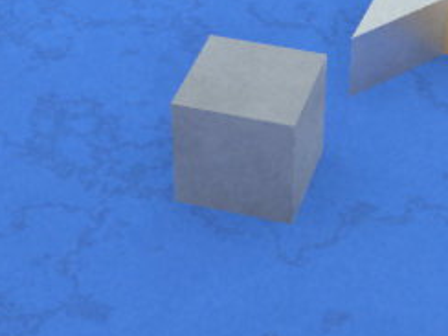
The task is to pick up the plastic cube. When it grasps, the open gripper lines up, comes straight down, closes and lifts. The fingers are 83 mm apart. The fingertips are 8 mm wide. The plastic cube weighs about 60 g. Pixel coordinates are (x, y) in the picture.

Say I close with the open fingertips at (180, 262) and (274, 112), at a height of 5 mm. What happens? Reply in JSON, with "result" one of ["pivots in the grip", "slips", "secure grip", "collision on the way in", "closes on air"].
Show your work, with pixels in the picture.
Way in: clear.
The fingers overlap it by 35 mm from their tips.
Width at the pads: 40 mm
Once gripped, the pads press on it head-on.
Weight: about 60 g
Center of mass: (250, 128), 3 mm horizontally from the middle of where it's gripped
The pads can hold that.
Answer: {"result": "secure grip"}
